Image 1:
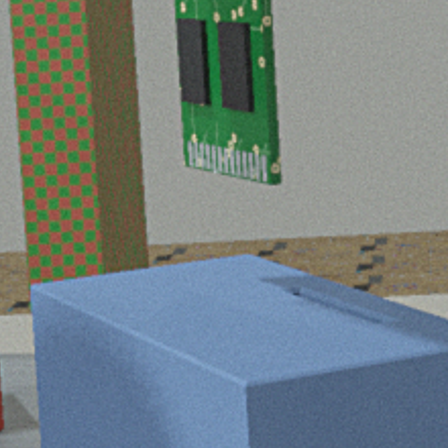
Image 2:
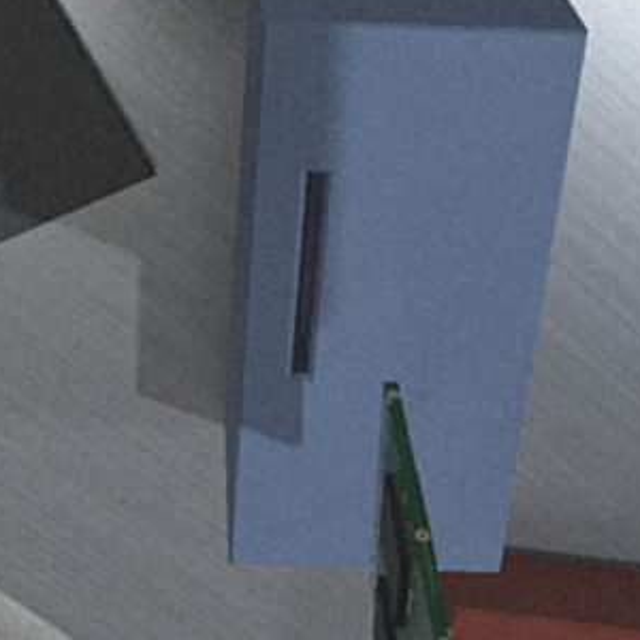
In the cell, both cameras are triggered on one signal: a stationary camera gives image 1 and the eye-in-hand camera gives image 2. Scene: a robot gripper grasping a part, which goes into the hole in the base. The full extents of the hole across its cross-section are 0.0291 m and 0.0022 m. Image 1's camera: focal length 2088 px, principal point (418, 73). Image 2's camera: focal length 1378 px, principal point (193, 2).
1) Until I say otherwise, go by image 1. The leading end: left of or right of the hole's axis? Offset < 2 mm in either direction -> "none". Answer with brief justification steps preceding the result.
Leading end at (231, 175), hole at (337, 304)
Gap along the axis ≈ 17.5 mm
Pushed straight in, it lands at (238, 296)
Its miss has a component of 98.3 px left
Scale that way ≈ 7.11 px/mm
Offset = 98.3 / 7.11 = 13.8 mm
Final answer: Left

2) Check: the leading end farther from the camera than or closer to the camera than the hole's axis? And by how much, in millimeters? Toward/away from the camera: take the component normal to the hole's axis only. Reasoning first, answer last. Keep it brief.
Image 1: leading end at (231, 175), hole at (337, 304)
Image 2: leading end at (383, 482), hole at (307, 279)
Let g be the gap along the axis, d the offset away from image 1's camera, and s the offset to the right in image 1
s ≈ -13.8 mm
In image 1 it looks 19.1 mm out along the axis: 0.98 g + 0.2 d = 19.1
In image 2 it looks 5.5 mm across the axis (right is positive): -0.57 d - 0.82 s = 5.5
Solving: g = 17.4 mm, d = 10.2 mm
Final answer: 10.2 mm farther

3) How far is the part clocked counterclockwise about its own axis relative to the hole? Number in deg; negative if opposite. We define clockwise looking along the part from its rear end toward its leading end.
+2

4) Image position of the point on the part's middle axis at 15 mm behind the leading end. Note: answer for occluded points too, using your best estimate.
(225, 70)

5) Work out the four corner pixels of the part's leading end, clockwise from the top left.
(184, 166), (194, 165), (282, 184), (271, 185)

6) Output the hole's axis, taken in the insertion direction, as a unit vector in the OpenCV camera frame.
[0.05, 0.99, 0.09]

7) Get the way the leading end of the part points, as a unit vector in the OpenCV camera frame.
[0.05, 0.99, 0.09]

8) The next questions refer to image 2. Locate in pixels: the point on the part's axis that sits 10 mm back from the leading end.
(395, 549)

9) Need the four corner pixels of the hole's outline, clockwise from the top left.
(307, 173), (325, 174), (308, 377), (290, 376)

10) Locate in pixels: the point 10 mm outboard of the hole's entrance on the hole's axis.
(314, 329)

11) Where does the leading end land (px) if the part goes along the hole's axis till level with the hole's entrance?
(365, 382)
